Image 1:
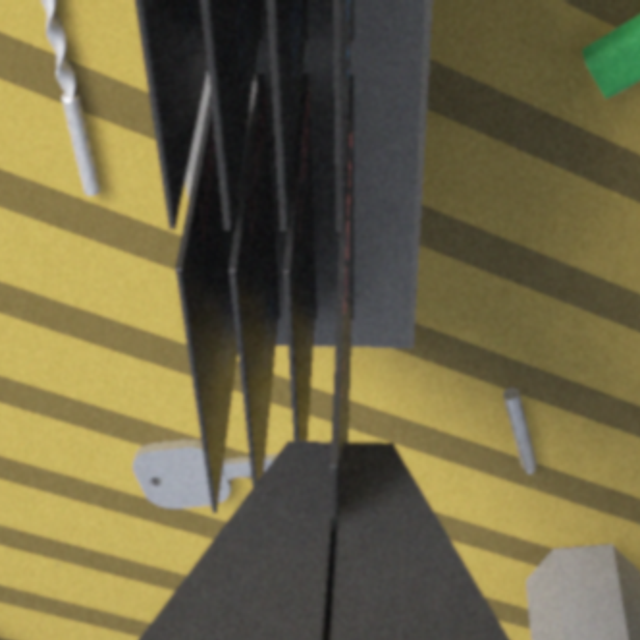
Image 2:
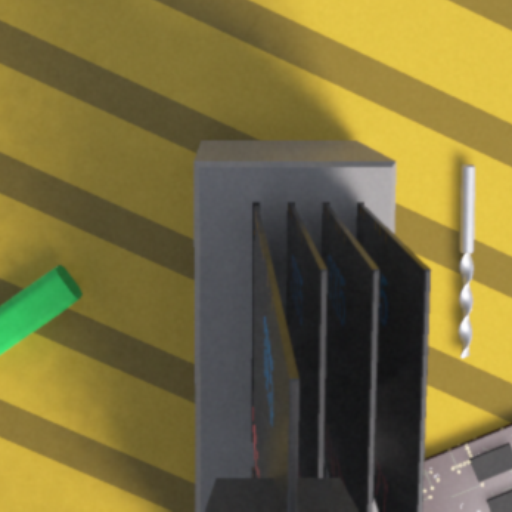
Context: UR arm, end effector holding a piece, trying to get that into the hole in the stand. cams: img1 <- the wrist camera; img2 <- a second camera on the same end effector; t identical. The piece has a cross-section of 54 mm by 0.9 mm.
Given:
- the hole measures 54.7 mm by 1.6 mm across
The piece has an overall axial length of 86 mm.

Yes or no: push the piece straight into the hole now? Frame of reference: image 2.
Yes. It's lined up and straight, so slide it straight in.

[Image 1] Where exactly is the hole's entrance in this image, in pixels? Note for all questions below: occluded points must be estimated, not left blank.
(349,209)

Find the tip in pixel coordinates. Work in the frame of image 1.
(349,214)

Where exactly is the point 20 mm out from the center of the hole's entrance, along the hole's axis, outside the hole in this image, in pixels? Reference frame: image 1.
(346,278)

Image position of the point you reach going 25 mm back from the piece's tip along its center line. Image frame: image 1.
(346,302)

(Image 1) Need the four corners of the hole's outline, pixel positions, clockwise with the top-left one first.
(344,78), (353,78), (353,317), (345,317)

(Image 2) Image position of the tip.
(255,327)

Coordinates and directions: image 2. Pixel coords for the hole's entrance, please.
(255,324)

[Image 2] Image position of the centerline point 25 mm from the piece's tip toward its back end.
(261,376)

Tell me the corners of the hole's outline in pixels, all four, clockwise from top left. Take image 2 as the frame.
(252,205), (260,205), (258,439), (251,439)

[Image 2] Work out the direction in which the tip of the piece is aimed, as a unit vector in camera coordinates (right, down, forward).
[0.00, -0.12, 0.99]

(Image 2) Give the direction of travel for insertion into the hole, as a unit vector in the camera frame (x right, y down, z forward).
[0.00, -0.12, 0.99]

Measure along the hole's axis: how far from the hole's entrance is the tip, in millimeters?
1.6 mm

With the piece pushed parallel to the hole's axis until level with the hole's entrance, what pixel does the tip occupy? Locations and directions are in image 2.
(255,324)

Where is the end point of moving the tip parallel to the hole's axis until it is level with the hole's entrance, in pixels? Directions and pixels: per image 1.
(349,209)
